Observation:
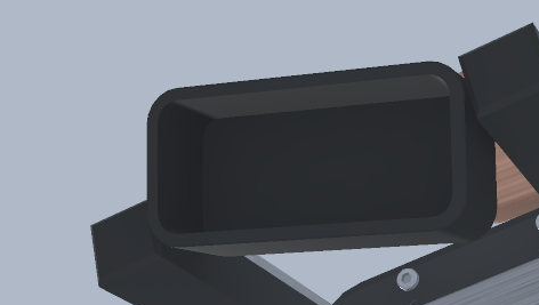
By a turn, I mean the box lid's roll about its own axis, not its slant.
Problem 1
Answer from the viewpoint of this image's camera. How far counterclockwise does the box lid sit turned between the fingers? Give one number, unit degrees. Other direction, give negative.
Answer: -19
